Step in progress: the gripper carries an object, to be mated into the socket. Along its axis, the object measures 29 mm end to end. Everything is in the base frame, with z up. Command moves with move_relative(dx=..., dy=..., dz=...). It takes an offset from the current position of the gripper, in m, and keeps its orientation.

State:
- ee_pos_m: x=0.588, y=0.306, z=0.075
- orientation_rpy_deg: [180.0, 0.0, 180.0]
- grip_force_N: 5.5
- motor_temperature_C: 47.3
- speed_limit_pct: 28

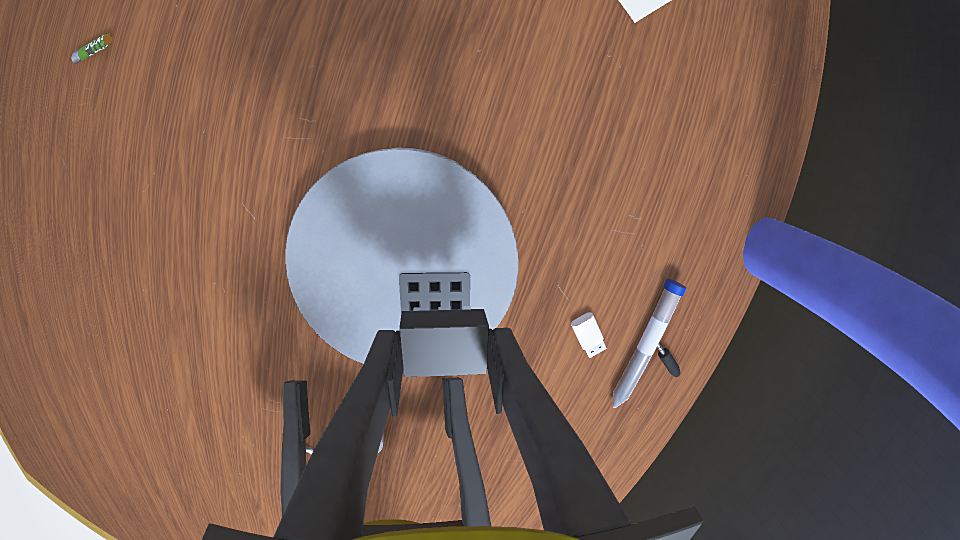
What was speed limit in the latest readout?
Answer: 28%
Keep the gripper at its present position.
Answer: move_relative(dx=0.000, dy=0.000, dz=0.000)
